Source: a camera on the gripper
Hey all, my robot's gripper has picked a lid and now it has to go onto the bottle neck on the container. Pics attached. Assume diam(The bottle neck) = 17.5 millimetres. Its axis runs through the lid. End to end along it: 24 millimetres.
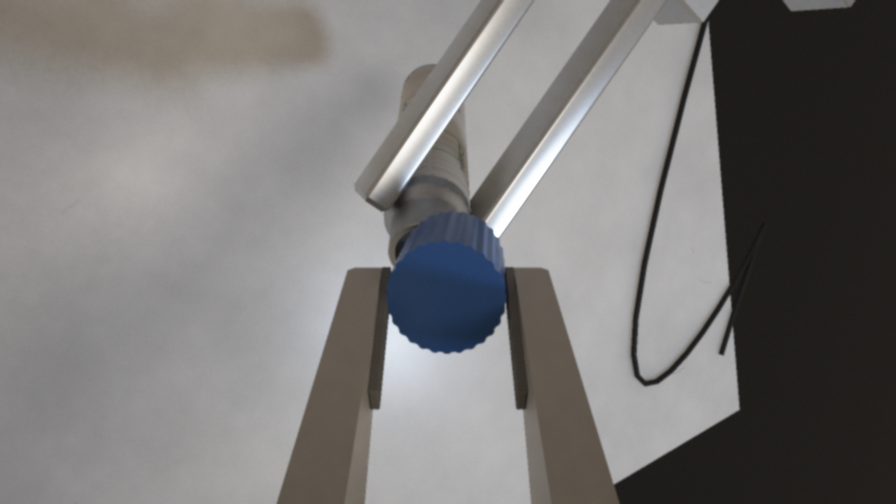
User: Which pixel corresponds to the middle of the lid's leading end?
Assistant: (453, 260)

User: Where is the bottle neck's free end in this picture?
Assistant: (425, 253)

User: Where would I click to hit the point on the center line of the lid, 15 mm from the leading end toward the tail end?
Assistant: (448, 282)

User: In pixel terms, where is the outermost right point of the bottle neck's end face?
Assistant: (462, 254)

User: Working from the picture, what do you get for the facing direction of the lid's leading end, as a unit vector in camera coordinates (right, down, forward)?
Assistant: [0.07, -0.29, 0.95]

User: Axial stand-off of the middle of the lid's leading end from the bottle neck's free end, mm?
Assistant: 6 mm

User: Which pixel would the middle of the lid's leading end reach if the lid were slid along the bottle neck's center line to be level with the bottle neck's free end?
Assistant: (453, 244)

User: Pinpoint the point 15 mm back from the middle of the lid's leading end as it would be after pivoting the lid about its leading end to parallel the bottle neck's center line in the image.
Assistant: (453, 304)

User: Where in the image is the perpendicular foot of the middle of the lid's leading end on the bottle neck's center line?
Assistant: (424, 269)

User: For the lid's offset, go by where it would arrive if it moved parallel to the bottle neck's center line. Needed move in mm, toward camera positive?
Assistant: -3 mm

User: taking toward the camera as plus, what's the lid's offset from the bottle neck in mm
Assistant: +3 mm

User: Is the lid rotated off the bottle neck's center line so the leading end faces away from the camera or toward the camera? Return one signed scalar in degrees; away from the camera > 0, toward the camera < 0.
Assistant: 19.1

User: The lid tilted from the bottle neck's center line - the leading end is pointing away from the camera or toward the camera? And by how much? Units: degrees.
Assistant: 19.1 degrees away

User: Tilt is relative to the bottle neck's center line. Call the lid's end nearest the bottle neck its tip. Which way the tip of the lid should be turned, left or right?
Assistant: It should be turned to the left.

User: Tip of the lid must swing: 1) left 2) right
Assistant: 1
